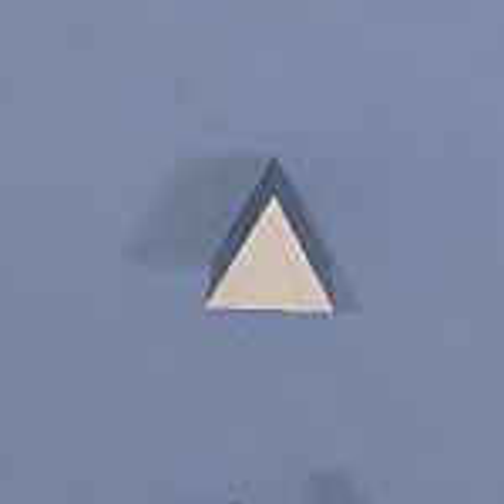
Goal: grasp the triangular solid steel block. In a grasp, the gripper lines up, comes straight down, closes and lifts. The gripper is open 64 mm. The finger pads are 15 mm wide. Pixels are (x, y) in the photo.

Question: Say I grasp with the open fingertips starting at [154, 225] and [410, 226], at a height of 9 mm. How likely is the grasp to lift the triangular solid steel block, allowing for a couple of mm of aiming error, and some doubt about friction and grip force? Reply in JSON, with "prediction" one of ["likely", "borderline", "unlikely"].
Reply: {"prediction": "borderline"}
